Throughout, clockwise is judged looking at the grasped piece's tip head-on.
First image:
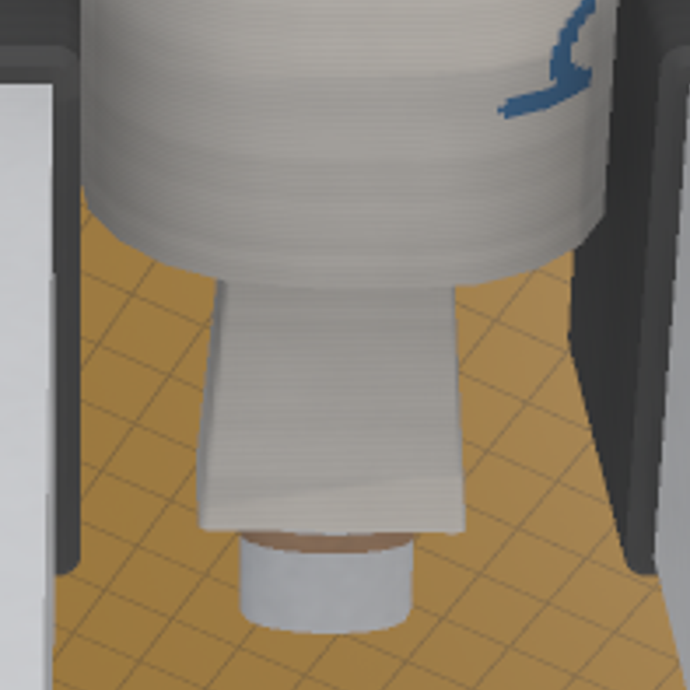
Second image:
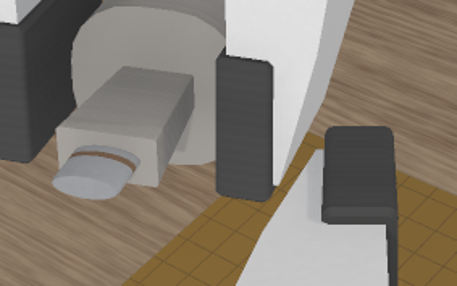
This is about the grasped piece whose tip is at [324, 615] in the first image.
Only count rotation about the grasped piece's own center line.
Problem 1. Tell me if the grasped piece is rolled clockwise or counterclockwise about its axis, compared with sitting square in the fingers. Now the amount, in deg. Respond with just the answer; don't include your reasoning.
1° counterclockwise

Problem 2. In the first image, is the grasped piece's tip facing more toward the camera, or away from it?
away

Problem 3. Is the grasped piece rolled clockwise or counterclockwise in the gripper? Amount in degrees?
1° counterclockwise
